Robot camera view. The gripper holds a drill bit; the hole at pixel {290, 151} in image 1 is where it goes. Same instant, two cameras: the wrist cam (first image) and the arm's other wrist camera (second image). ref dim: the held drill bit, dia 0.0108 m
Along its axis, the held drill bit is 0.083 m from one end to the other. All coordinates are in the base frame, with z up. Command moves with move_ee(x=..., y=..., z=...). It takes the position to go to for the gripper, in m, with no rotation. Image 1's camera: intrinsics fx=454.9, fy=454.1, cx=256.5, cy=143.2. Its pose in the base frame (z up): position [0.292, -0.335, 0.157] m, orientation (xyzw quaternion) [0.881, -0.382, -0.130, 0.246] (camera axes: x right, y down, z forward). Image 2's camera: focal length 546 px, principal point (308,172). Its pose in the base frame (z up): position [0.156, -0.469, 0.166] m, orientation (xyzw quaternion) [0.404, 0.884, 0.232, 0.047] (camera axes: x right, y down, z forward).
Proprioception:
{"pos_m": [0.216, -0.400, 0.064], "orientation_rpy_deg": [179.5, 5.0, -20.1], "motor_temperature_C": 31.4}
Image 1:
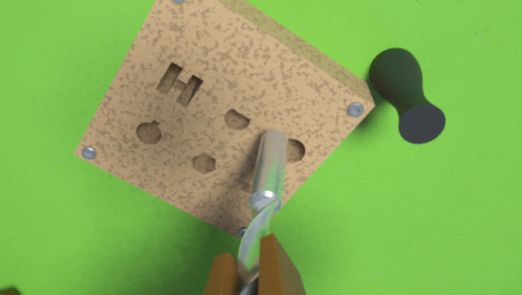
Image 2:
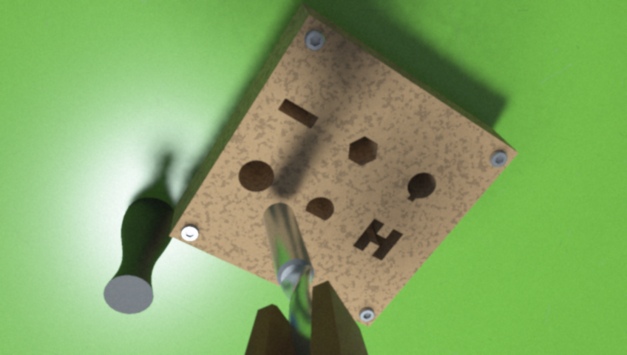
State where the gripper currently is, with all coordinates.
[0.216, -0.400, 0.064]
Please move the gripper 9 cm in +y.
move_ee(x=0.216, y=-0.310, z=0.064)
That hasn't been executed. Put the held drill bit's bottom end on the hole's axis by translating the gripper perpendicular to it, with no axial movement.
move_ee(x=0.213, y=-0.412, z=0.064)
